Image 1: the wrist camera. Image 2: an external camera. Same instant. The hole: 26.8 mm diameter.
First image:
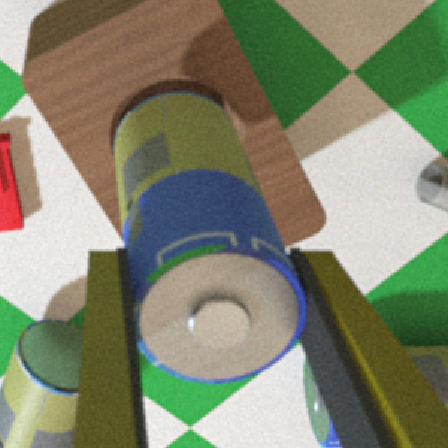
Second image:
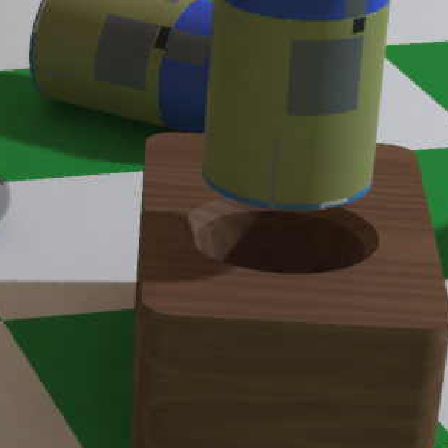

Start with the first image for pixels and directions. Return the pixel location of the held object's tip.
(175, 146)
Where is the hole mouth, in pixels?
(177, 135)
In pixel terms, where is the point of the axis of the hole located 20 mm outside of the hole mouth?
(189, 186)
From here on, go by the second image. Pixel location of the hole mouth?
(280, 232)
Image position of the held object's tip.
(286, 178)
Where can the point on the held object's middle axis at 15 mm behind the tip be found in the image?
(294, 85)
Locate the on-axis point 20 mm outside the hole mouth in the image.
(292, 112)
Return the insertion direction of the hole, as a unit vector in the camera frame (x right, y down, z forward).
[-0.04, 0.86, 0.50]
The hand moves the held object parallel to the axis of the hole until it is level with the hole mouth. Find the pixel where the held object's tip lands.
(280, 243)
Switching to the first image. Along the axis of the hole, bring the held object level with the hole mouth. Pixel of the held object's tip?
(169, 121)
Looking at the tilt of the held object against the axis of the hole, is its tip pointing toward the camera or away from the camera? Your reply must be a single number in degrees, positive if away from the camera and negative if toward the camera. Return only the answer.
1
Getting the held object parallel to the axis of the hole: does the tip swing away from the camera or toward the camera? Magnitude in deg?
1 deg toward
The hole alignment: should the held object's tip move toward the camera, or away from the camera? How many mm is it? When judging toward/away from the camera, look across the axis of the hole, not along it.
4.1 mm away
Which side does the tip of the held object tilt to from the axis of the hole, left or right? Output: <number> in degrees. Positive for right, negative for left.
0
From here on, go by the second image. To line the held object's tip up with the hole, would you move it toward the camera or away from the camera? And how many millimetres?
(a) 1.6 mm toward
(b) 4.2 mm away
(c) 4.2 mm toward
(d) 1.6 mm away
b
